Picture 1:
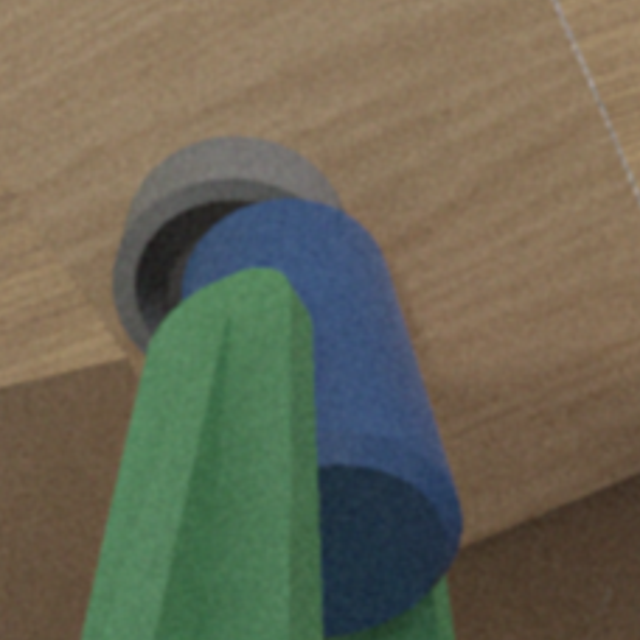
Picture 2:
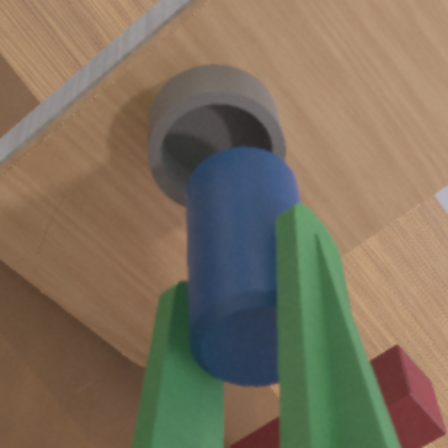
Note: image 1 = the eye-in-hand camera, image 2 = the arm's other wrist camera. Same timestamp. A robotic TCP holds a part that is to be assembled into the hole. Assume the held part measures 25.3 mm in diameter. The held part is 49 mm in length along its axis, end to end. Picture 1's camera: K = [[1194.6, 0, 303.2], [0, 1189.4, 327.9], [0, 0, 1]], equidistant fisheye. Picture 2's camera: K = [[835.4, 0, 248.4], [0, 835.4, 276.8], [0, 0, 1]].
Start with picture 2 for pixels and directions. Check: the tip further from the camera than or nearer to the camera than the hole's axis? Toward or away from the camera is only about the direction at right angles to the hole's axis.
Further

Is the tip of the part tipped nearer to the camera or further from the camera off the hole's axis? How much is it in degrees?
4° nearer

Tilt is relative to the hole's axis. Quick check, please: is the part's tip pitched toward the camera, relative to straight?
Yes

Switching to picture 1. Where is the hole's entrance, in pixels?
(232, 289)

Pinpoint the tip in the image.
(284, 283)

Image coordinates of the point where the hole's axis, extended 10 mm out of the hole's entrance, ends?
(230, 328)

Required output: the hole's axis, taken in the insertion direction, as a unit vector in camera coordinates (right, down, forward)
[-0.02, -0.51, 0.86]

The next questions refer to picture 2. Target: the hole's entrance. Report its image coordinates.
(217, 155)

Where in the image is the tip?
(241, 189)

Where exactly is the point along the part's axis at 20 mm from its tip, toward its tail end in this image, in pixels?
(247, 246)

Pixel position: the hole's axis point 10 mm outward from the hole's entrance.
(219, 178)

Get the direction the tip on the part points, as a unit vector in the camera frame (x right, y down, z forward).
[-0.07, -0.67, 0.74]

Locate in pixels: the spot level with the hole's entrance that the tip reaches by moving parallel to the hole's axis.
(239, 177)

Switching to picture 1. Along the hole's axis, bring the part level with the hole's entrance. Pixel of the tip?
(284, 263)

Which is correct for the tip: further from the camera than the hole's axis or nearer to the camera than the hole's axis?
Nearer

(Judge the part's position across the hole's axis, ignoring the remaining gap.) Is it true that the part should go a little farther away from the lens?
Yes

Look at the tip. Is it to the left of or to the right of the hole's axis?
Right

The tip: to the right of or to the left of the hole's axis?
Right
